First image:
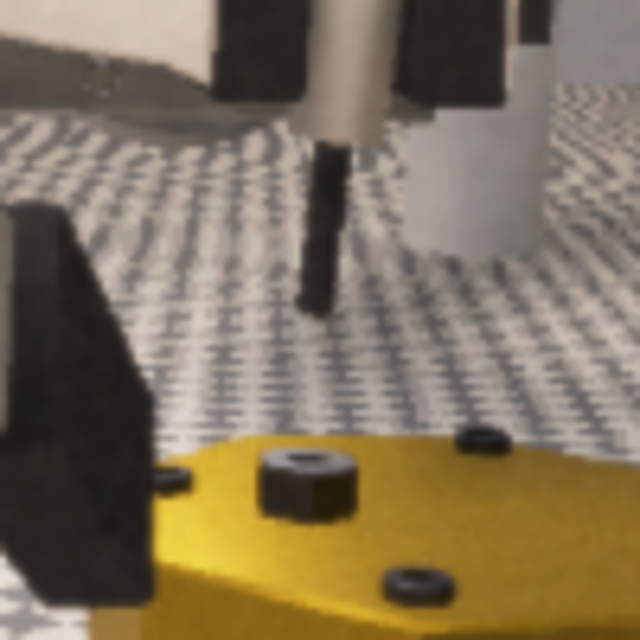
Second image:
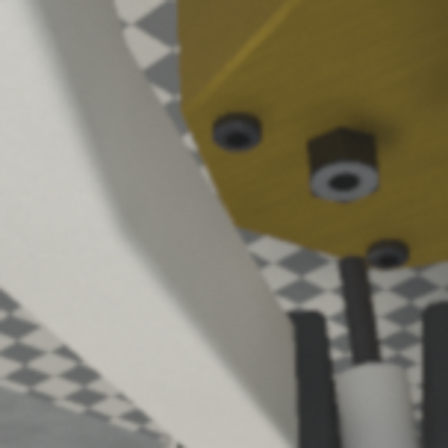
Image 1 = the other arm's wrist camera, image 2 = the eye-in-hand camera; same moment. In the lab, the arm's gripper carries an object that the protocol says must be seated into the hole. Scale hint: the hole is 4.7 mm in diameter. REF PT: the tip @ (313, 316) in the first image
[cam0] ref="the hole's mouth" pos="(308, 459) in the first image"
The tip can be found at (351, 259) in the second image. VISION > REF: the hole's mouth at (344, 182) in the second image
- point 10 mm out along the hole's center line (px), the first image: (315, 362)
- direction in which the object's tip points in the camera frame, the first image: [-0.13, 0.97, 0.19]
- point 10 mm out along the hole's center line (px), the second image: (350, 244)
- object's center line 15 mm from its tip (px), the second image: (367, 359)
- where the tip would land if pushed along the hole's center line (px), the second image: (343, 170)
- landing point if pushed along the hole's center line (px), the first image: (304, 452)
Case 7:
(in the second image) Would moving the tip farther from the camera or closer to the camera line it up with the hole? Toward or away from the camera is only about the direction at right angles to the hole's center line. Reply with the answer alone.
farther
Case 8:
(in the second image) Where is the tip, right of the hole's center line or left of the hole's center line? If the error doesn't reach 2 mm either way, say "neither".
neither
